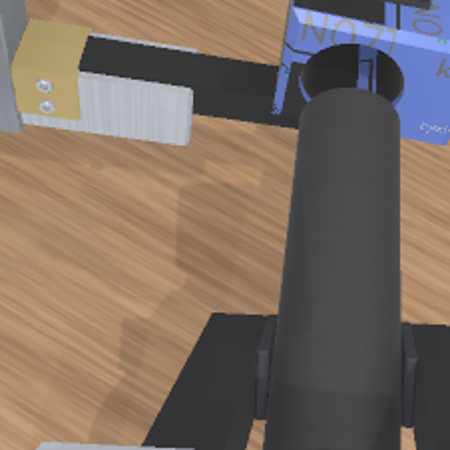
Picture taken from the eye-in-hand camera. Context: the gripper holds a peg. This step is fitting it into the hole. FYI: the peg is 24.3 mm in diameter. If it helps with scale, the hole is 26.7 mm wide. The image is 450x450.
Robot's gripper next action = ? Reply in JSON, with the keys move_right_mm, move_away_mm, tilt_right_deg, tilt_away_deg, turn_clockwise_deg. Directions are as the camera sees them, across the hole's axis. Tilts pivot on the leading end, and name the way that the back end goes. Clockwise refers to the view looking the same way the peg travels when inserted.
{"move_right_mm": 0.0, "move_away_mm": 0.0, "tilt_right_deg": 0, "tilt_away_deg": 0, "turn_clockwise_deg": 0}
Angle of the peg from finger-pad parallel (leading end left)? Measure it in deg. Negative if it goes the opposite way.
0
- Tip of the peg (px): (349, 124)
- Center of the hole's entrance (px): (352, 85)
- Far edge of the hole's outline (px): (349, 122)
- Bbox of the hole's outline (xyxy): [299, 43, 404, 121]
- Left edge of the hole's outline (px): (299, 81)
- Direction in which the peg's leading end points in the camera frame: [0.04, -0.78, 0.62]
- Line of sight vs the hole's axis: 42 degrees
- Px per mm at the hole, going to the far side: 2.9
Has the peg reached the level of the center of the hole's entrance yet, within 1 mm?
No
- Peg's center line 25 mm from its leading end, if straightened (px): (345, 205)
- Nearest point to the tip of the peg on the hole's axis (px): (349, 124)
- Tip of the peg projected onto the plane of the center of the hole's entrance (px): (352, 85)
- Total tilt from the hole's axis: 0 degrees
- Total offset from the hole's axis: 0.0 mm
